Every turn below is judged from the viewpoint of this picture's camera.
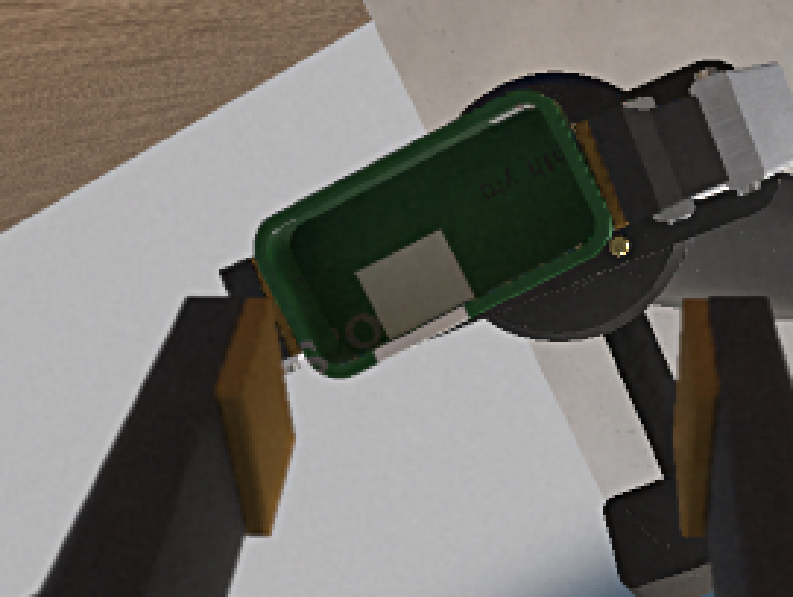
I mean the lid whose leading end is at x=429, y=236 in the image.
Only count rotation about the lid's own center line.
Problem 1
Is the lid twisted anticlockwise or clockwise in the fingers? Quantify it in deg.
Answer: 5° anticlockwise

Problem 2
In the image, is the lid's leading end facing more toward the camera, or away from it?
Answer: toward

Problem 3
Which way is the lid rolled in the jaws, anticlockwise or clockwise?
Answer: anticlockwise
